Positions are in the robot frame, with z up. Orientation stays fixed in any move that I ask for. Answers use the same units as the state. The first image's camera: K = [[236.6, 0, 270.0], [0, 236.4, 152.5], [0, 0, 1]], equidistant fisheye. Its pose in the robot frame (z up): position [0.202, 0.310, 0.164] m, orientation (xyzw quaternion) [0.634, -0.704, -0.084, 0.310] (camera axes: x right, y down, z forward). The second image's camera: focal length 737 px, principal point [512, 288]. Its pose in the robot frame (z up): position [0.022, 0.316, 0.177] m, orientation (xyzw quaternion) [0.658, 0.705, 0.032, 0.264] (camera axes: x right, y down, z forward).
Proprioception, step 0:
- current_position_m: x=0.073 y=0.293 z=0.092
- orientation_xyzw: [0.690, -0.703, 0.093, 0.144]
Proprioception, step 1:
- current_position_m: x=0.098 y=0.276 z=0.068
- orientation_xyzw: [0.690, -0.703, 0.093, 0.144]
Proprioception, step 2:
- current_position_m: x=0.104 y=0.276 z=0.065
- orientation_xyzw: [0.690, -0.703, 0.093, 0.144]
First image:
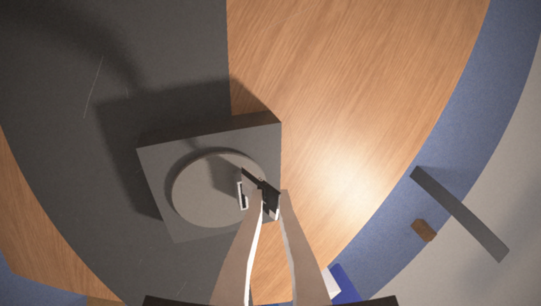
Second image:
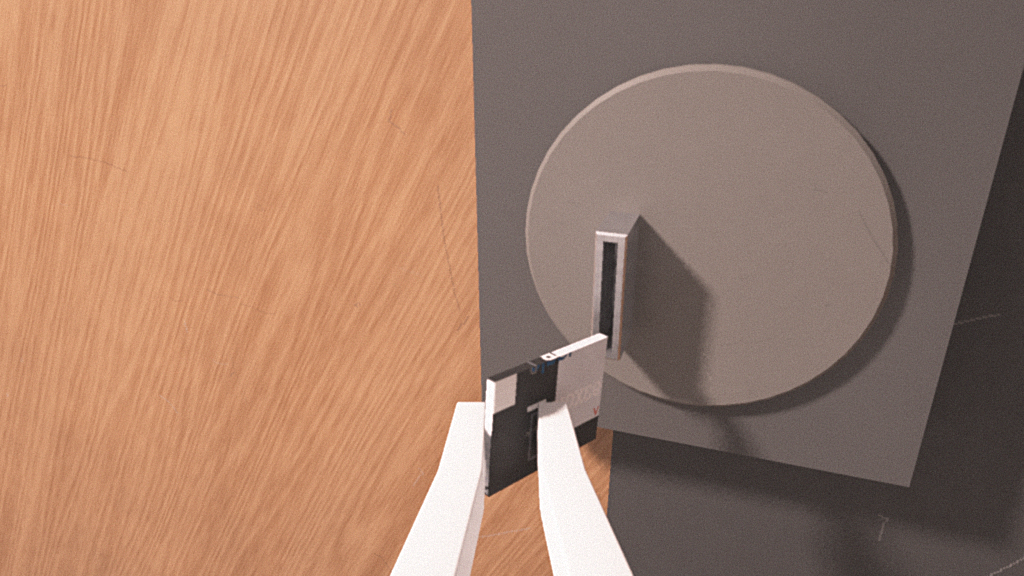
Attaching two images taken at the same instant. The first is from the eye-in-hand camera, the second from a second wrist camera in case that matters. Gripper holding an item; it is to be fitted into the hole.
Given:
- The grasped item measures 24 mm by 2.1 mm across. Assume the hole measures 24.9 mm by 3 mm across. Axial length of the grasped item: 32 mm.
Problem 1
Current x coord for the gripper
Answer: 0.104 m
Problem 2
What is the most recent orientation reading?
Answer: [0.690, -0.703, 0.093, 0.144]
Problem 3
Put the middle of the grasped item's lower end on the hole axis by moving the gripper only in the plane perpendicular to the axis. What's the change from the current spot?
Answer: x=-0.019 y=0.000 z=0.000
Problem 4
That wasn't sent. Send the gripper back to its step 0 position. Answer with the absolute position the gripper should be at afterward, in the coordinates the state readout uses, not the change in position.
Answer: x=0.073 y=0.293 z=0.092
